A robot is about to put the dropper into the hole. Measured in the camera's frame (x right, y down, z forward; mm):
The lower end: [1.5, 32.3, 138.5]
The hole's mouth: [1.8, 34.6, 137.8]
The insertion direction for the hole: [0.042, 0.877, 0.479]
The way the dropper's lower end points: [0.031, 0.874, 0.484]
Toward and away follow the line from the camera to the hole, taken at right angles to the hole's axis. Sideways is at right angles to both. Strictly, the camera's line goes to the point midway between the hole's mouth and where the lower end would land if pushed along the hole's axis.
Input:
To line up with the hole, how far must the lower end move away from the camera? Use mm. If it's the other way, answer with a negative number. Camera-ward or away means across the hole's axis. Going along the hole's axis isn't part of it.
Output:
-1.7

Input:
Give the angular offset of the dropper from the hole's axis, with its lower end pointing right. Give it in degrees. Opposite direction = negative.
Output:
-1

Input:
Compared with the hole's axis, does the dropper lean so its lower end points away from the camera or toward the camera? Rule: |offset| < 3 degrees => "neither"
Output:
neither
